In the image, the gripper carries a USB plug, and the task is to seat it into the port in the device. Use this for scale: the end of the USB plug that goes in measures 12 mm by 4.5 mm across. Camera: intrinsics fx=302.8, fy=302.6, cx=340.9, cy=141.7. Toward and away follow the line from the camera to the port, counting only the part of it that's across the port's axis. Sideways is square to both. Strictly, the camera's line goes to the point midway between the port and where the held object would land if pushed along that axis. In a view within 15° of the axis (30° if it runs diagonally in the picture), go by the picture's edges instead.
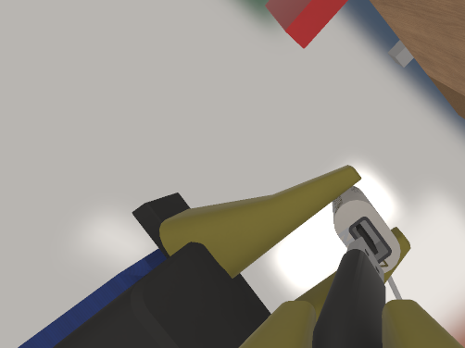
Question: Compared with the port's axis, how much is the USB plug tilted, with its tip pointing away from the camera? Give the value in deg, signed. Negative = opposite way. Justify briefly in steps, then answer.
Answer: Tip at [366, 257]
30 mm back along its center line: [356, 314]
If it were straight, that would be at [386, 318]
The difference has a component of 13.2 px closer to the camera
At about 5.16 px/mm, that's 13.2 / 5.16 = 2.6 mm
Its tail end leans asin(2.6 / 30) = 5° that way, so its tip points farther from the camera
Final answer: 5
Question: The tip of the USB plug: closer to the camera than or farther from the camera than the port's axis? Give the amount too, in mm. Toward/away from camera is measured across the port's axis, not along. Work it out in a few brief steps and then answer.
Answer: Tip at [366, 257], port at [370, 240]
Gap along the axis ≈ 5.3 mm
Pushed straight in, it lands at [364, 251]
Its miss has a component of 7.5 px farther from the camera
Scale that way ≈ 3.22 px/mm
Offset = 7.5 / 3.22 = 2.3 mm
Final answer: 2.3 mm farther
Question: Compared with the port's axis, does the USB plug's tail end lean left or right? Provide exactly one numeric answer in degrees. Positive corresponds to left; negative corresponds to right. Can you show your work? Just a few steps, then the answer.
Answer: Tip at [366, 257]
30 mm back along its center line: [356, 314]
If it were straight, that would be at [386, 318]
The difference has a component of 26.9 px left
At about 5.24 px/mm, that's 26.9 / 5.24 = 5.1 mm
Its tail end leans asin(5.1 / 30) = 10° that way, so its tip points right
Final answer: 10
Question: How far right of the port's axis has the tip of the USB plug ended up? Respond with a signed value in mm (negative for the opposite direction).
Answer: -2.9
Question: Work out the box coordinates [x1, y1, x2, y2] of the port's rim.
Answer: [351, 219, 388, 261]
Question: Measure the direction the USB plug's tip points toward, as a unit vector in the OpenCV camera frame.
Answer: [0.14, 0.02, 0.99]
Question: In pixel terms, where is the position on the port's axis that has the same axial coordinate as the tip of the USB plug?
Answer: [372, 246]
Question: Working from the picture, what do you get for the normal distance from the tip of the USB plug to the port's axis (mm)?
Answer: 3.7
